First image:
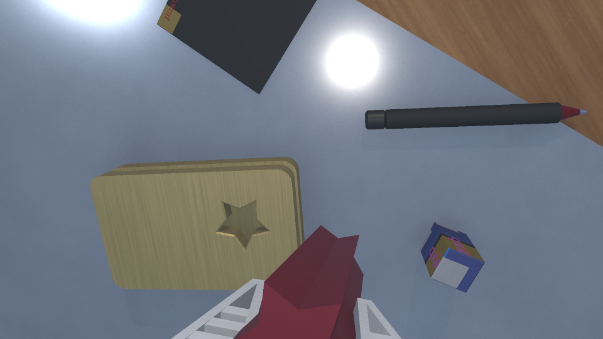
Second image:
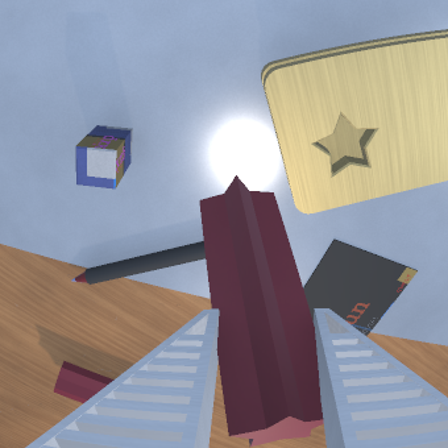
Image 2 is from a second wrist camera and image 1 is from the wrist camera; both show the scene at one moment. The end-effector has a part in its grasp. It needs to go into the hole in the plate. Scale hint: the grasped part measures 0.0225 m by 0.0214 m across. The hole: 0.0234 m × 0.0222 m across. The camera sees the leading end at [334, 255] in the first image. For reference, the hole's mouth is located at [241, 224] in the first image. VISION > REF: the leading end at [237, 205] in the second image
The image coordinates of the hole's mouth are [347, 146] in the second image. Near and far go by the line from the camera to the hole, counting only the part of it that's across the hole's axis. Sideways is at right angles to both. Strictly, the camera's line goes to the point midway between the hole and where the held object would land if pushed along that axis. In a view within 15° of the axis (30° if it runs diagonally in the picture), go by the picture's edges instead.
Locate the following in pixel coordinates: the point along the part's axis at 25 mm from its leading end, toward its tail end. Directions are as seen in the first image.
[324, 275]
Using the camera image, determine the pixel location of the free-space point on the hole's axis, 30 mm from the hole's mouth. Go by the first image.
[218, 258]
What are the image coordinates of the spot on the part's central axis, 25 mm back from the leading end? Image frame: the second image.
[250, 269]
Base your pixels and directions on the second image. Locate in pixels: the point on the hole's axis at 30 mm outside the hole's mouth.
[372, 180]
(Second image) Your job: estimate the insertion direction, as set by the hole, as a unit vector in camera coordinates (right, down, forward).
[-0.02, -0.55, 0.83]
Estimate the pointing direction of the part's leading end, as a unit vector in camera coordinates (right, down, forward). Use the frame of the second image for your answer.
[-0.14, -0.74, 0.66]
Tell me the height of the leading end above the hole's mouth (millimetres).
26.5
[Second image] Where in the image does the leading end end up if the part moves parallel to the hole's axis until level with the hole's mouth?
[236, 171]
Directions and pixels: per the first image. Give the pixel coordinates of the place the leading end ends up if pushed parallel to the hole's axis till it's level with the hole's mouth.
[337, 224]
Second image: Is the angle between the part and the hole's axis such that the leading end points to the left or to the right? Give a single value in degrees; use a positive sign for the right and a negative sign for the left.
-1
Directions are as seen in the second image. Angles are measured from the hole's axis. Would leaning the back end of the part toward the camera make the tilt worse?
No
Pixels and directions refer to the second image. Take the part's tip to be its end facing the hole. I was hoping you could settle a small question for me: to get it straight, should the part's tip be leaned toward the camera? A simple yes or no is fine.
No
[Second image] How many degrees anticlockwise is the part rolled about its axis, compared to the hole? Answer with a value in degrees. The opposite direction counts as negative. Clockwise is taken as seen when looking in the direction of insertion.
-14
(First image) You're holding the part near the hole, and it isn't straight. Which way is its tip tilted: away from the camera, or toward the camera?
away
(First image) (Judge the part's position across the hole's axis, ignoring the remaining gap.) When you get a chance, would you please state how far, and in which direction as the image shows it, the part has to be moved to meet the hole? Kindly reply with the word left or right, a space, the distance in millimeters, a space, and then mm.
left 38.3 mm
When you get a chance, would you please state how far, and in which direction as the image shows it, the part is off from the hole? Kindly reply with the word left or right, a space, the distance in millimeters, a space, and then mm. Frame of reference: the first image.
right 38.3 mm
